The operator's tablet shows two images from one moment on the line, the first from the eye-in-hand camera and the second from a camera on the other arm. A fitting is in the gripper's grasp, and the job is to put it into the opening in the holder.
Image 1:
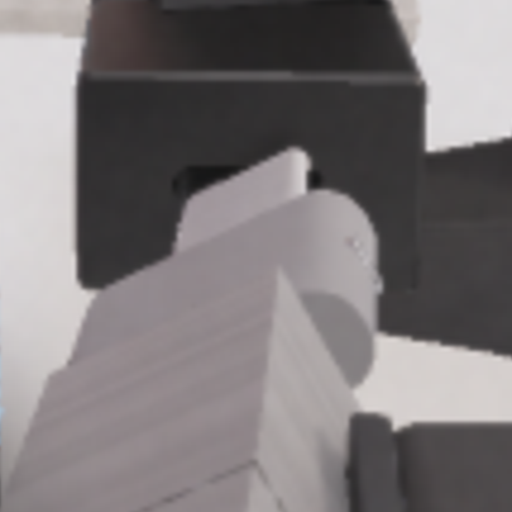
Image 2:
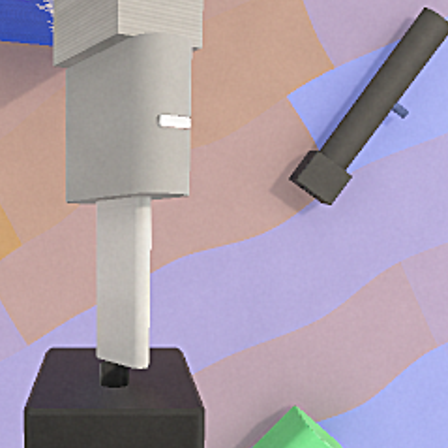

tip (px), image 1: [246, 183]
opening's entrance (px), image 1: [249, 187]
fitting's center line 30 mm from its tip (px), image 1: [198, 441]
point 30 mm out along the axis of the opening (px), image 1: [274, 450]
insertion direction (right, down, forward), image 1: [0.02, -0.23, 0.97]
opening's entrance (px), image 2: [114, 373]
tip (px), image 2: [121, 362]
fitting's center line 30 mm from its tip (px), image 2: [124, 9]
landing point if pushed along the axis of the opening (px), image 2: [121, 372]
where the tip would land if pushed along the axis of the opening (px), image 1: [246, 177]
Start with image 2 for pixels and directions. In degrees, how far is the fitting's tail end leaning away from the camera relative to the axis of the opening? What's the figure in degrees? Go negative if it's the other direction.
5.8
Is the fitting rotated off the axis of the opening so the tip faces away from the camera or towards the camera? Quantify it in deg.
towards, 5.8 degrees
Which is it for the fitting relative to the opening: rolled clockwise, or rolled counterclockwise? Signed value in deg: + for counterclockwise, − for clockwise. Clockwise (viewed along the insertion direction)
29.8
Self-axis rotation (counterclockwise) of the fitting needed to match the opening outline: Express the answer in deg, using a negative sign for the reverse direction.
-29.8
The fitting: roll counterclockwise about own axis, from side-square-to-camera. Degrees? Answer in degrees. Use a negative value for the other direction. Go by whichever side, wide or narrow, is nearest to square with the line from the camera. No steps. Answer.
30.4
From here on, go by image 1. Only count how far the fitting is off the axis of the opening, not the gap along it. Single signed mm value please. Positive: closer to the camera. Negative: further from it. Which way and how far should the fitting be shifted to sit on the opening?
-0.6
